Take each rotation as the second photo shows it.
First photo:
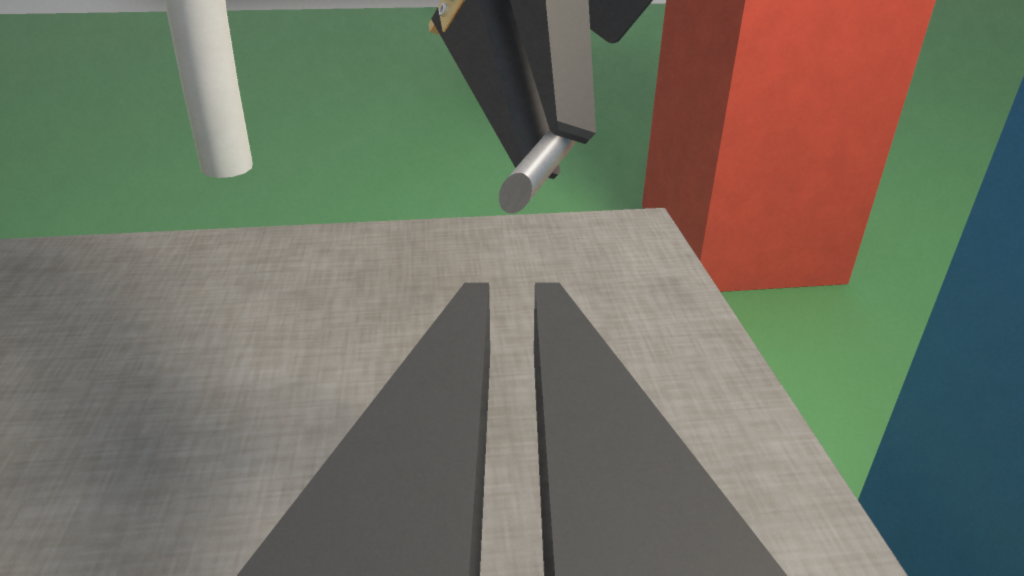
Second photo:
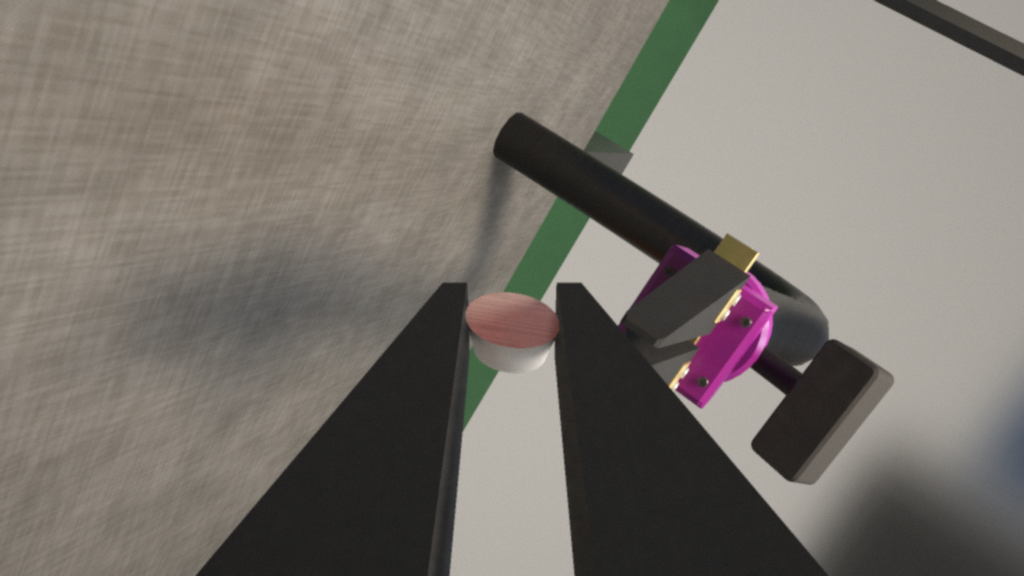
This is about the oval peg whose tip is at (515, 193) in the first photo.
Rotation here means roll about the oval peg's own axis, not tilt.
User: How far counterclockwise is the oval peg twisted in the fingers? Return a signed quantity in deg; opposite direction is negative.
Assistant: -9
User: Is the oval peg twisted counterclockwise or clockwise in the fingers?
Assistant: Clockwise
